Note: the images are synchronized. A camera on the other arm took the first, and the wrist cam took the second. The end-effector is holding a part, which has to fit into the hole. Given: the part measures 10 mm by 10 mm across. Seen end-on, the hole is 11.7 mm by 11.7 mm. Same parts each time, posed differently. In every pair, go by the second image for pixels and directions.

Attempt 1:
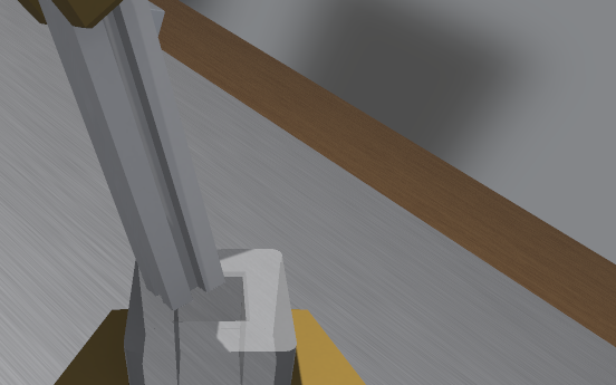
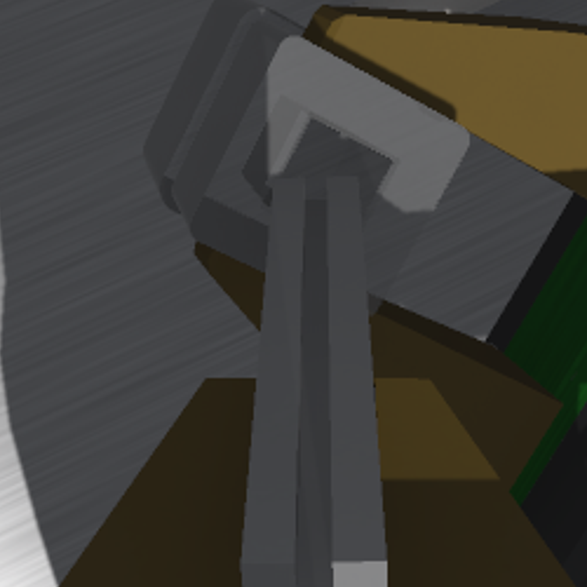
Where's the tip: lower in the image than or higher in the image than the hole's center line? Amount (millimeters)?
lower, 3 mm

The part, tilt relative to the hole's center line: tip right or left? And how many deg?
right, 12°

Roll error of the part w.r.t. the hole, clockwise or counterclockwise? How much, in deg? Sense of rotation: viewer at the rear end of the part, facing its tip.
counterclockwise, 32°

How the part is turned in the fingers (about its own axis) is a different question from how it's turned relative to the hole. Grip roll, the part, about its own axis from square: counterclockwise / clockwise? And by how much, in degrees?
counterclockwise, 2°
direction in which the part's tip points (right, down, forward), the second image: [0.03, -0.53, 0.85]
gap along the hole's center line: 2 mm

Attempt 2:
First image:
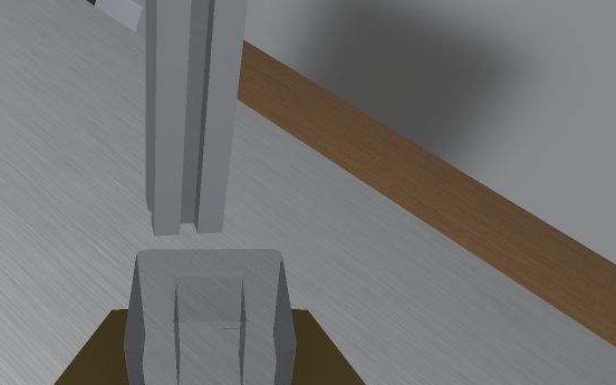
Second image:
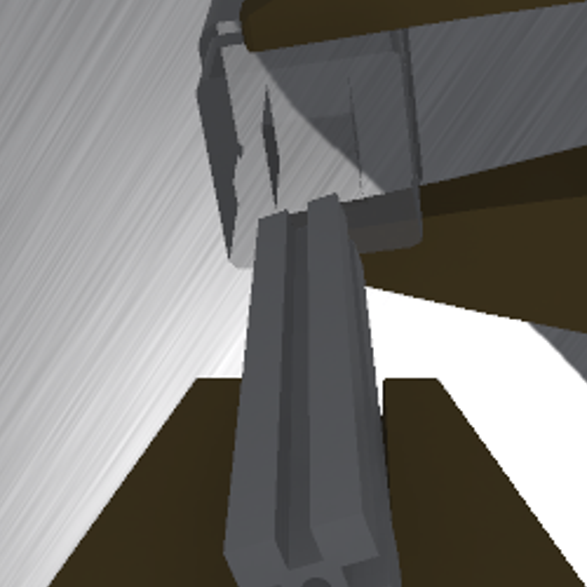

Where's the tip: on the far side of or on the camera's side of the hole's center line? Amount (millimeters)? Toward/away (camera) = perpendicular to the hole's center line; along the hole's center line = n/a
far side, 4 mm

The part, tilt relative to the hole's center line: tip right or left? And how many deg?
left, 1°

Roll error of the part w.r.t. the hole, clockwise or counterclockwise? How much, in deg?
counterclockwise, 11°

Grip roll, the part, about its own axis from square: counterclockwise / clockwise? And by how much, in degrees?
counterclockwise, 19°
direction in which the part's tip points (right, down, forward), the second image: [0.02, -0.46, 0.89]
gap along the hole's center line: 15 mm

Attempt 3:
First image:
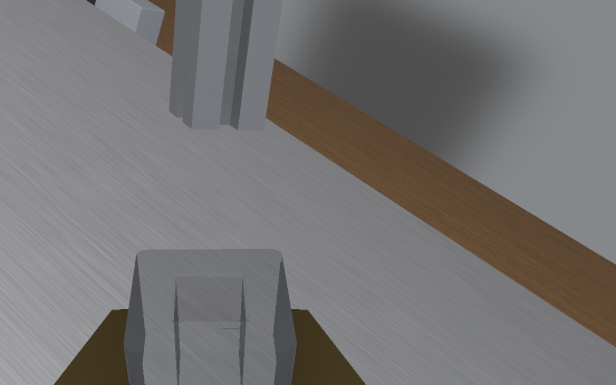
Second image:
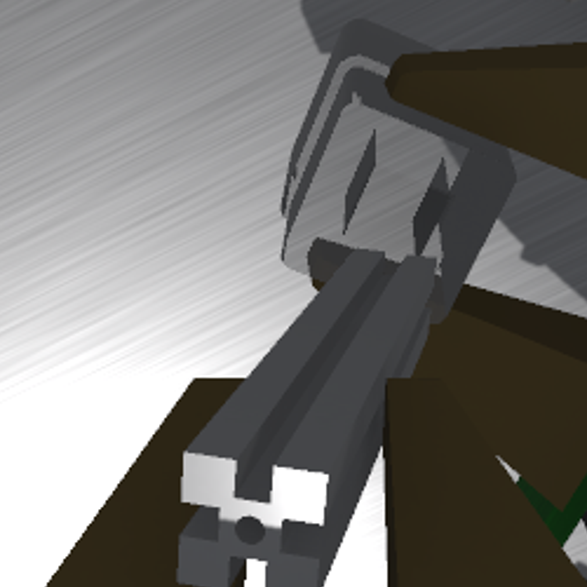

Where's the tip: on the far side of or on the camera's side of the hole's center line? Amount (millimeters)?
camera's side, 1 mm

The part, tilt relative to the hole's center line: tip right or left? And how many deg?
right, 8°

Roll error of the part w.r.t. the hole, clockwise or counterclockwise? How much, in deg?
counterclockwise, 19°

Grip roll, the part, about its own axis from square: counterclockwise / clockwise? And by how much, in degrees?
clockwise, 5°
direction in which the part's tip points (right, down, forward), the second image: [0.22, -0.31, 0.92]
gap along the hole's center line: 29 mm

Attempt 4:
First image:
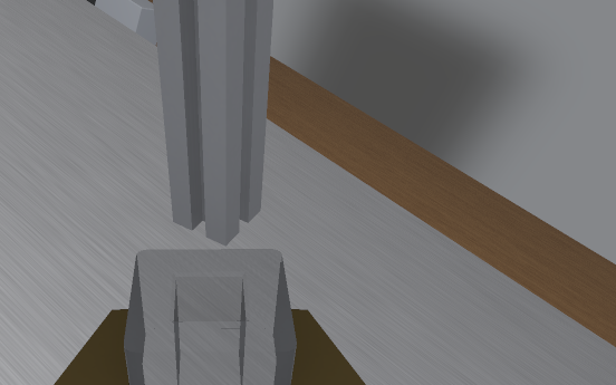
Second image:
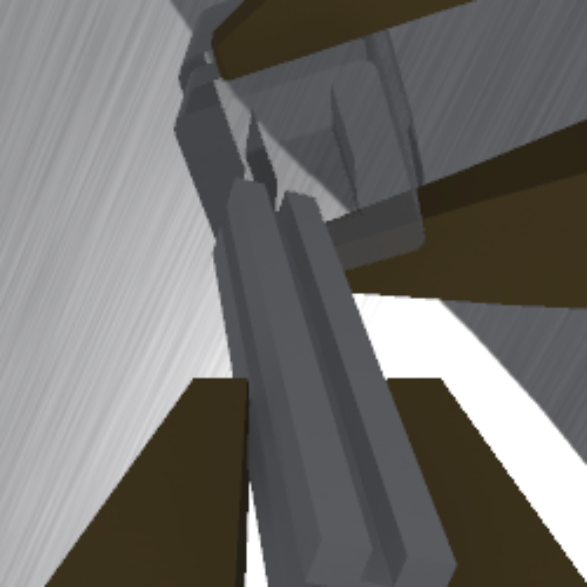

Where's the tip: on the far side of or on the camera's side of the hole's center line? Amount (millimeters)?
0 mm

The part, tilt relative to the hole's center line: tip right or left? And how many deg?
left, 8°

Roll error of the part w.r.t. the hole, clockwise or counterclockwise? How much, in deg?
clockwise, 35°

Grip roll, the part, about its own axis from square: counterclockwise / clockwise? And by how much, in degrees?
clockwise, 18°
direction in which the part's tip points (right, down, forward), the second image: [-0.11, -0.50, 0.86]
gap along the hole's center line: 13 mm

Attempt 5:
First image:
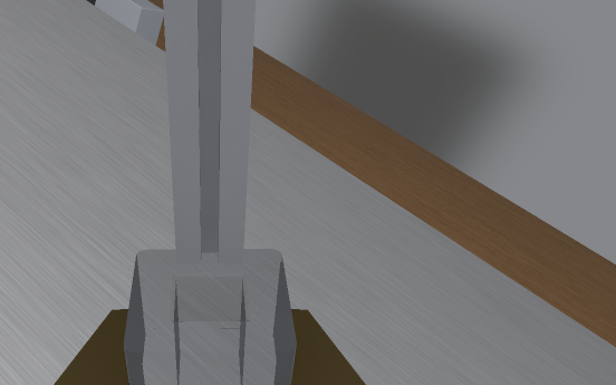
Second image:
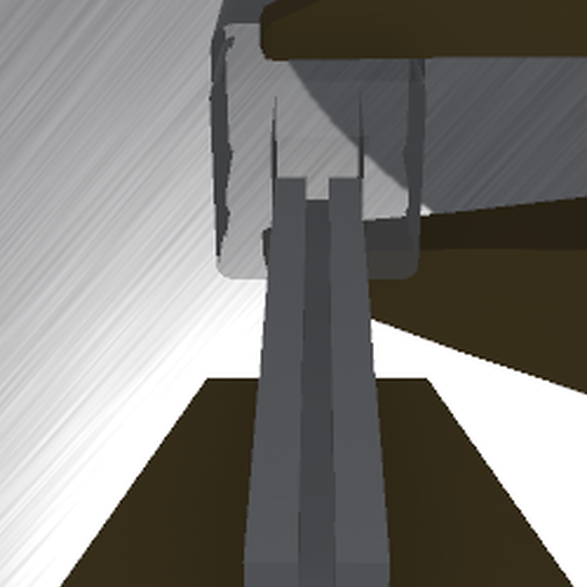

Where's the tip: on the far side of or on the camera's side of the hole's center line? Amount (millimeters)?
0 mm

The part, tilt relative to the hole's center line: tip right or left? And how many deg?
0°

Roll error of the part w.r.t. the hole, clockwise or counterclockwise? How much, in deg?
0°

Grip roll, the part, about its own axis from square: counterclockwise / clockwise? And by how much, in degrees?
0°
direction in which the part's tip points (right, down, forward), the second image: [0.03, -0.53, 0.85]
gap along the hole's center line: 10 mm
